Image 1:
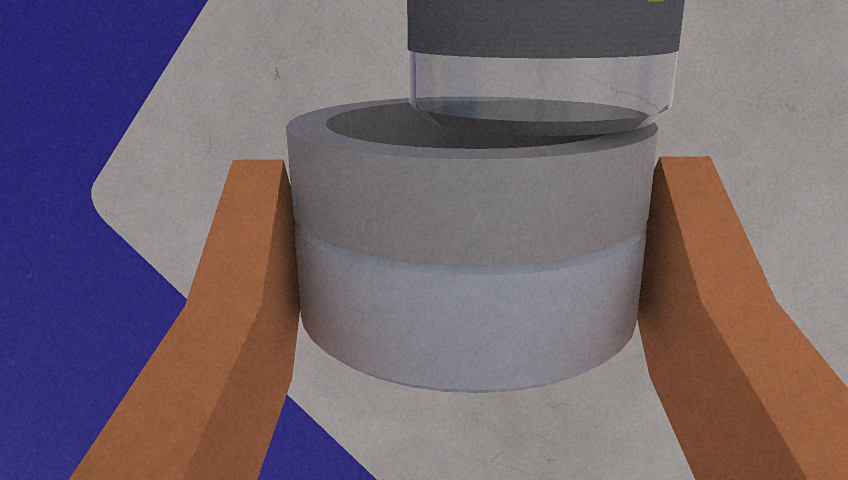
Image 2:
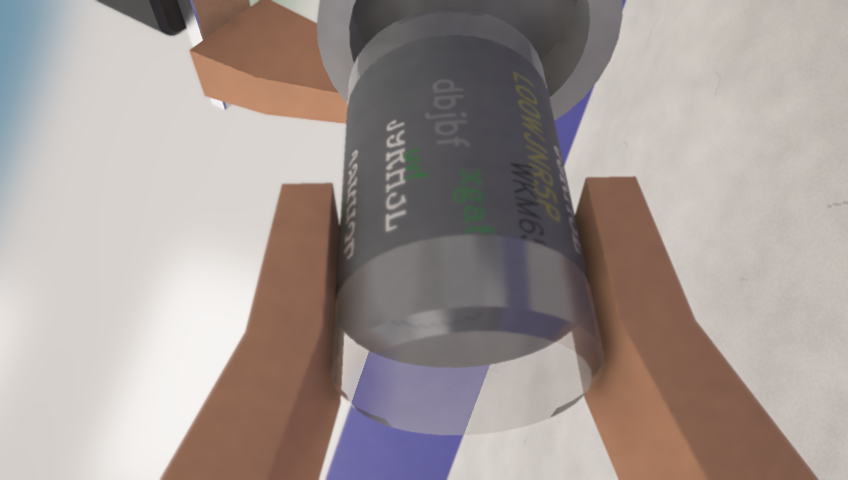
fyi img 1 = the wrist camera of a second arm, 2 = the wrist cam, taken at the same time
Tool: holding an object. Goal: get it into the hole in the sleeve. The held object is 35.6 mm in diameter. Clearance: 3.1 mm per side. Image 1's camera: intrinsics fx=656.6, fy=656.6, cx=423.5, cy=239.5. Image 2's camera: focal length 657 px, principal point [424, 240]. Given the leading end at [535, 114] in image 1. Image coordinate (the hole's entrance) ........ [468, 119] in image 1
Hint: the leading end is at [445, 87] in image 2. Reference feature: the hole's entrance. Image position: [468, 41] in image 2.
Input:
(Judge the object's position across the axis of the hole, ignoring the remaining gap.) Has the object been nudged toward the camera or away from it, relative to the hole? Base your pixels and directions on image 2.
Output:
Away from it
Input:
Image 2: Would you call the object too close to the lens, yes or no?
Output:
No
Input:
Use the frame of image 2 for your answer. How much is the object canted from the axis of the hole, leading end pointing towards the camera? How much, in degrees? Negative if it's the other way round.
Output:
0.0
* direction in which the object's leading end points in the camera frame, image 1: [0.01, 0.94, 0.34]
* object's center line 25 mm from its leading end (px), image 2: [453, 188]
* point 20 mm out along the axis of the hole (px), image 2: [477, 119]
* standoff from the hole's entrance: 1.2 mm
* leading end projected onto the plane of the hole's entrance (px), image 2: [445, 82]
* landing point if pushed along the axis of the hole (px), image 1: [535, 123]
